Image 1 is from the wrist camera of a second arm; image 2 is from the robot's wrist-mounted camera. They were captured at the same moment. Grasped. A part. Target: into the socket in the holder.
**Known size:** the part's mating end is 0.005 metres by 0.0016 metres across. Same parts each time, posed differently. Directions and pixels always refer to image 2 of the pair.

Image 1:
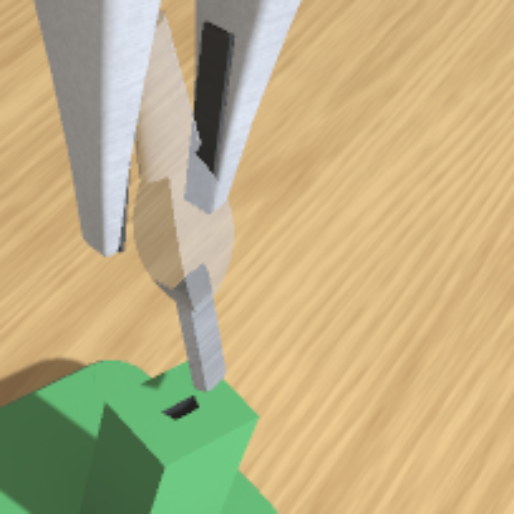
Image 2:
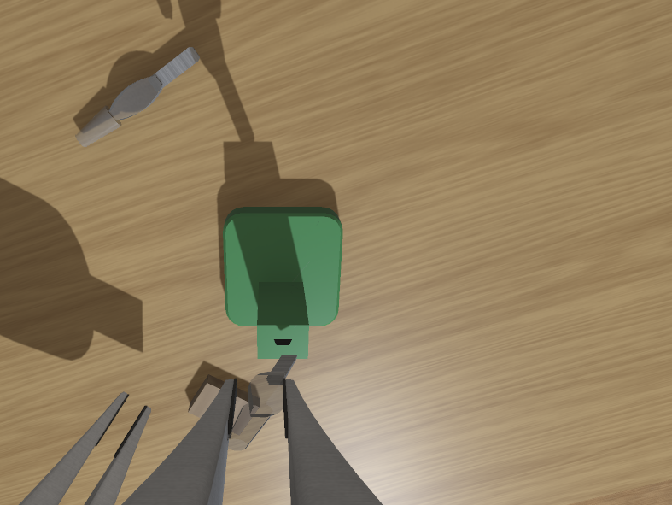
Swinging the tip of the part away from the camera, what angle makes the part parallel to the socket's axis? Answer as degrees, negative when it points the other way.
-14
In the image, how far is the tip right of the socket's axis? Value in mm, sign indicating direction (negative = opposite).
2.1
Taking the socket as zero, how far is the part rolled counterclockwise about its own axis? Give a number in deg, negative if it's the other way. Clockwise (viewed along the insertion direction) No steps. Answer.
9
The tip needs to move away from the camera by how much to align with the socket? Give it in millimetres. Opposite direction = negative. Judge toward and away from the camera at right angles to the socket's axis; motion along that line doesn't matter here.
-1.7
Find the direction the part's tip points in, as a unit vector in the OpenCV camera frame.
[0.27, -0.13, 0.95]

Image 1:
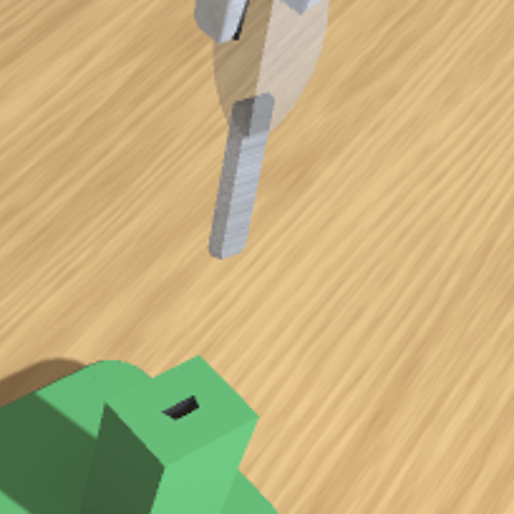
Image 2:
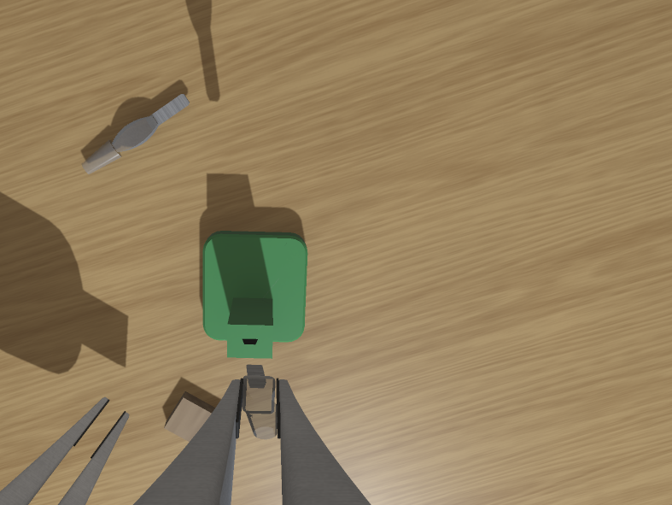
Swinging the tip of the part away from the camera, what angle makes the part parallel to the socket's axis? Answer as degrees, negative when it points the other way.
-11
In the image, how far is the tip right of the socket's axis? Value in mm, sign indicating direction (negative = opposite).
2.0
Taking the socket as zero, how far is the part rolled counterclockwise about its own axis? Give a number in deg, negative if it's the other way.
-2
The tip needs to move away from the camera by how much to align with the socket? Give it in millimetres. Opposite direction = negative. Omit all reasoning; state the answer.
2.3
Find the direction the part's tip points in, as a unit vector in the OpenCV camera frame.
[-0.08, -0.01, 1.00]
